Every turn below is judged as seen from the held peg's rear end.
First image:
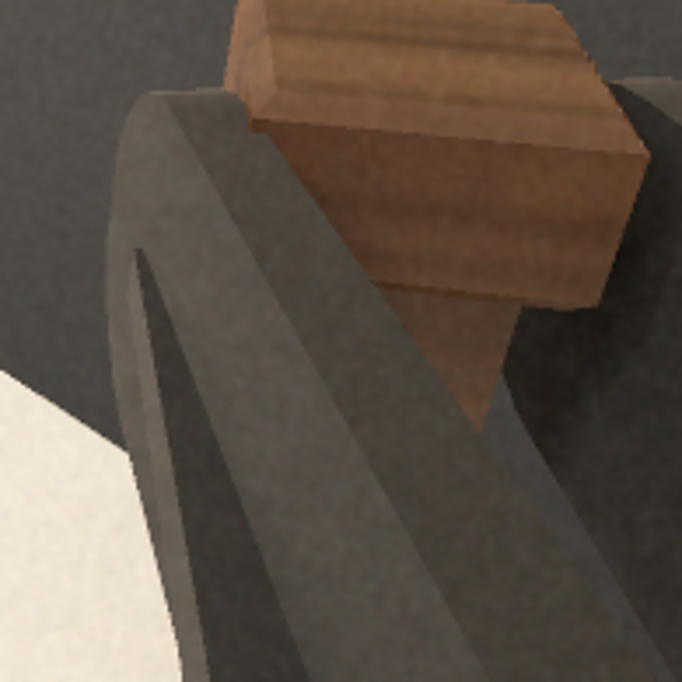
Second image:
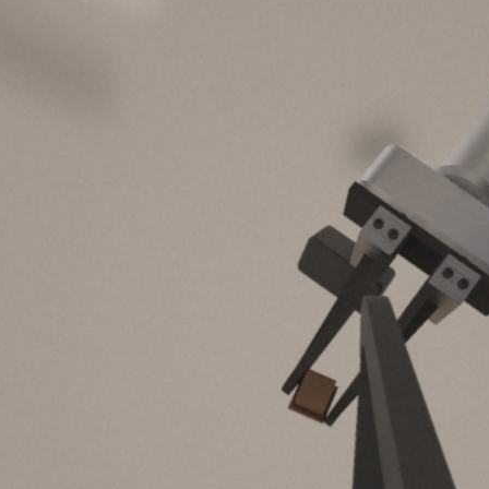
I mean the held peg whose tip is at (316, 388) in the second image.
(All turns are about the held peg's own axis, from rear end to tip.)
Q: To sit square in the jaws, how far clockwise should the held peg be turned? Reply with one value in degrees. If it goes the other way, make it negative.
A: -13
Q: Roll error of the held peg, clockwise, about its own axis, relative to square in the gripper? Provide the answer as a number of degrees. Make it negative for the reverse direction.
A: 13
